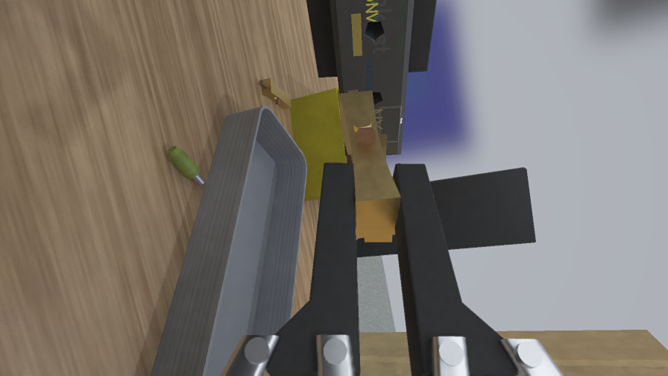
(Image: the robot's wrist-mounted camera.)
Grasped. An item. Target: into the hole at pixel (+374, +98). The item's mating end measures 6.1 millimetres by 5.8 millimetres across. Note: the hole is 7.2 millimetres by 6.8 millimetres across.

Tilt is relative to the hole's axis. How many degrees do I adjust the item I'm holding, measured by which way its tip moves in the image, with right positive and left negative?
7°
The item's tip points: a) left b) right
a
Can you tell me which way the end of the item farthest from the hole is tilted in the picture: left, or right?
Right
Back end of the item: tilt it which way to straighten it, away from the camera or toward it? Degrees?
Away from the camera, 2°
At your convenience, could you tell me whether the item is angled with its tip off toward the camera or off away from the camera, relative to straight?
Away
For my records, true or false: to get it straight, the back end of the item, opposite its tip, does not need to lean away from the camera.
False
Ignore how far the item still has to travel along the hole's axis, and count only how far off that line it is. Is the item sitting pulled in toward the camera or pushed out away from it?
Pulled in toward the camera, 9.8 mm.
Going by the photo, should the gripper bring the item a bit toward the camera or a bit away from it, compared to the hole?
A bit away from the camera, 9.8 mm.
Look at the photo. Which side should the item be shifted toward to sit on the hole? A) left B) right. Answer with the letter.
B
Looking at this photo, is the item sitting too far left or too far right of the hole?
It's sitting too far left.
